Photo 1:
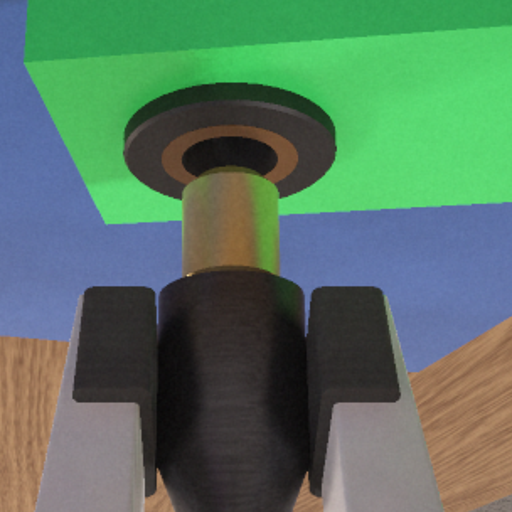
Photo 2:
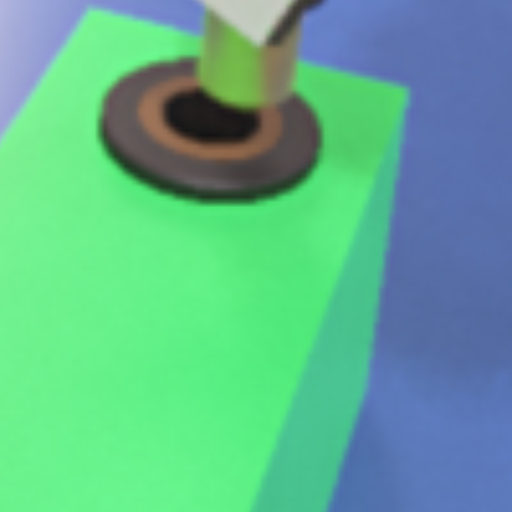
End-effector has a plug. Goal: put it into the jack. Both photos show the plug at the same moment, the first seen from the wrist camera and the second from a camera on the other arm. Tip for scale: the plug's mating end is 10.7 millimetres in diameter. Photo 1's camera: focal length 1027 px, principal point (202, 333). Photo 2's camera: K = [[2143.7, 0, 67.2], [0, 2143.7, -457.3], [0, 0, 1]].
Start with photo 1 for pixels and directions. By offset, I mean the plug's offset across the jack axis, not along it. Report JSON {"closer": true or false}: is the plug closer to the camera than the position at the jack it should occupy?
{"closer": true}
